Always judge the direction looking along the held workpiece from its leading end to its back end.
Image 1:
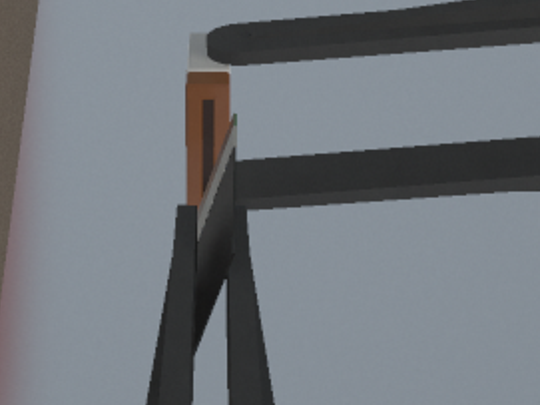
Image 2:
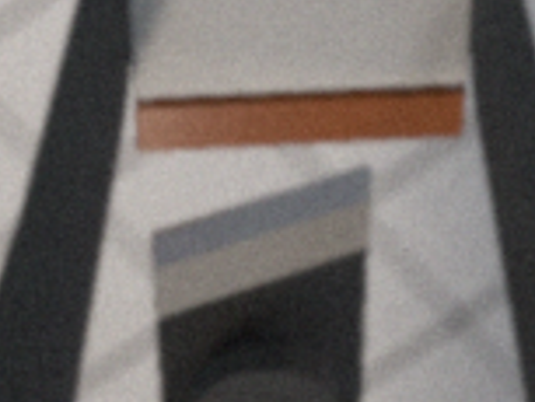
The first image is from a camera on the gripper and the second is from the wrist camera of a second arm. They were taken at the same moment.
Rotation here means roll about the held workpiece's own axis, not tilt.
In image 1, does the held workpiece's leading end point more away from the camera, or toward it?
away
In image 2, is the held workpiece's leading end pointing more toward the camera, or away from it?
toward
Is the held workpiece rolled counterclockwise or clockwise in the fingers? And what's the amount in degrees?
counterclockwise, 17°
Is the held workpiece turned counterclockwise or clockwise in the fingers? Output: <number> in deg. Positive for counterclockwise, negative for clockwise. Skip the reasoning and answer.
17
